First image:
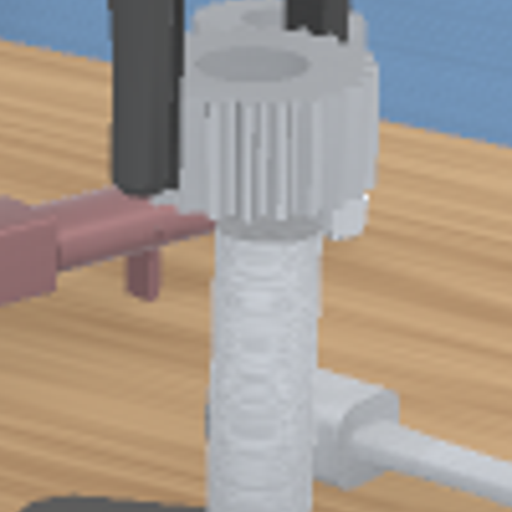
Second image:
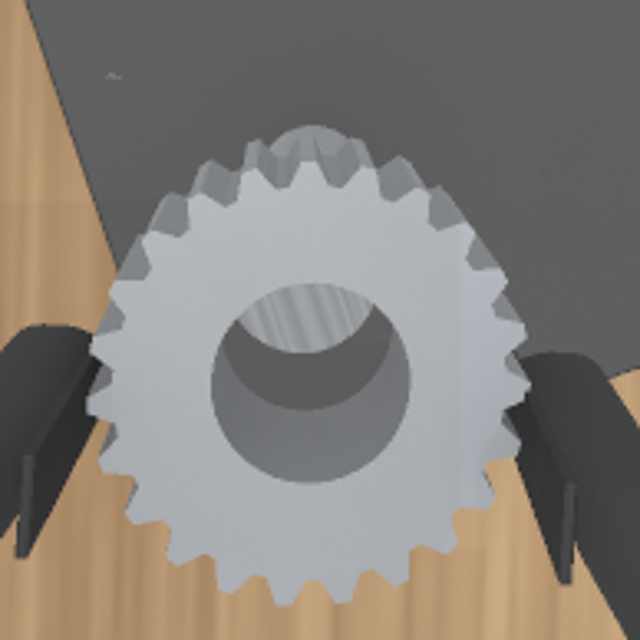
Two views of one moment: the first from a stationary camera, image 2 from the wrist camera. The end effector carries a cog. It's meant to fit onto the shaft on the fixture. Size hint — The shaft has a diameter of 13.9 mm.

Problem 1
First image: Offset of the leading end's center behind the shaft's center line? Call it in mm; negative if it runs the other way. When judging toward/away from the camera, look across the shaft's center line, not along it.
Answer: +0.7
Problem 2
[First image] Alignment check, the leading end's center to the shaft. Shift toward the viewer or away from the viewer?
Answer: Toward
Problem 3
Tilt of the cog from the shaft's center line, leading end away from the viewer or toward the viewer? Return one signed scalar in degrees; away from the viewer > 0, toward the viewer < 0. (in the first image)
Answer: +2
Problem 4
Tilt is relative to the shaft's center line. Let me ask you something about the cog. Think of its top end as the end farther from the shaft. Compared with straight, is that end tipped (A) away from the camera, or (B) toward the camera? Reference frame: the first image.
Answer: B
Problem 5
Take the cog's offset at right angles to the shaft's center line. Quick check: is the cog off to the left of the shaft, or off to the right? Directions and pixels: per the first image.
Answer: It's off to the left.
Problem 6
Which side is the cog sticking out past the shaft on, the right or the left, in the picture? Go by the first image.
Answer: left
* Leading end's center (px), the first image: (251, 176)
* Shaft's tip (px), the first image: (268, 226)
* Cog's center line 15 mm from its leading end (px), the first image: (252, 67)
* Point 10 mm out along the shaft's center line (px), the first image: (271, 153)
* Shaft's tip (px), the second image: (302, 276)
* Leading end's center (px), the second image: (307, 324)
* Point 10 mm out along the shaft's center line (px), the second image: (299, 305)
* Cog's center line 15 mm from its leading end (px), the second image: (311, 381)
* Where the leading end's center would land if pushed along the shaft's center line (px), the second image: (308, 304)
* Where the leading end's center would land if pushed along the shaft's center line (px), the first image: (249, 223)
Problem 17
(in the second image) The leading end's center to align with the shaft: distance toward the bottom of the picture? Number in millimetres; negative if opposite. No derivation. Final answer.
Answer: -2.5
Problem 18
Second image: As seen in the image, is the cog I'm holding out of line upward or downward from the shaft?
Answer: downward
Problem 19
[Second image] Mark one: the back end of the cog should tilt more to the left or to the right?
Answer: left
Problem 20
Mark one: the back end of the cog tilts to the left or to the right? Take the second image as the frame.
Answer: right
